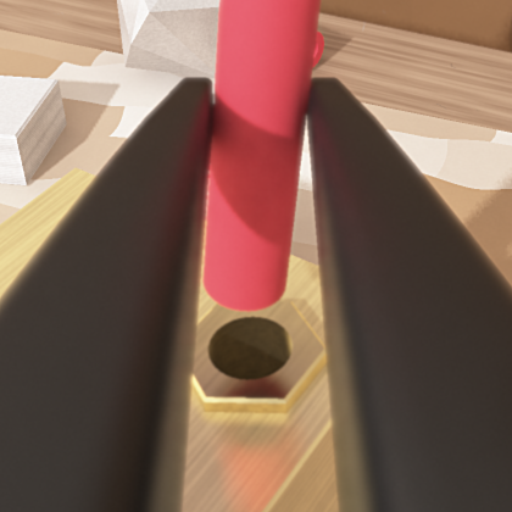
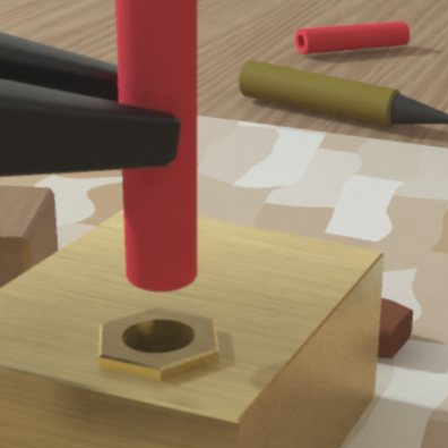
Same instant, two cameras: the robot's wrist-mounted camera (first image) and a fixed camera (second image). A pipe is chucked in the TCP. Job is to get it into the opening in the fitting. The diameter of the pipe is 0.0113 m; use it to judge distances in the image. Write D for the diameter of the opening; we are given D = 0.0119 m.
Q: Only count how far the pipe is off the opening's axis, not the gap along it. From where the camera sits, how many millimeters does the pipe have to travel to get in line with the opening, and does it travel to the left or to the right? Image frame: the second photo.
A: 1 mm, to the left
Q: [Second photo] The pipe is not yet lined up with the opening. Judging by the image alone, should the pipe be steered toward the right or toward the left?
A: Toward the left
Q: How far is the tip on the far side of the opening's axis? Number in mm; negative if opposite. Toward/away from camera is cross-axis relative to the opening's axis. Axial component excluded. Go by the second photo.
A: 0
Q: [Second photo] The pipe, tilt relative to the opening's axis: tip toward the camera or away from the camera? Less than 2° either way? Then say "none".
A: away
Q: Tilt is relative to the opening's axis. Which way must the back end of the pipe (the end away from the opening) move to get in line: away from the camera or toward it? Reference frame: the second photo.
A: Away from the camera
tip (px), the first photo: (244, 280)
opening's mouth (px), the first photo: (250, 347)
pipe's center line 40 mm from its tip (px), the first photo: (268, 20)
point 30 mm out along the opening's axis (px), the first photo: (236, 176)
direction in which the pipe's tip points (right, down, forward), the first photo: [-0.07, 0.84, 0.53]
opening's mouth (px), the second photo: (158, 335)
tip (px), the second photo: (161, 272)
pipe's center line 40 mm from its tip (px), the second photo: (157, 45)
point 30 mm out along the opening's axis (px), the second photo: (154, 170)
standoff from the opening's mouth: 12 mm
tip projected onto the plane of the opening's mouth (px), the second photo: (163, 335)
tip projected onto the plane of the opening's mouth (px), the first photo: (249, 343)
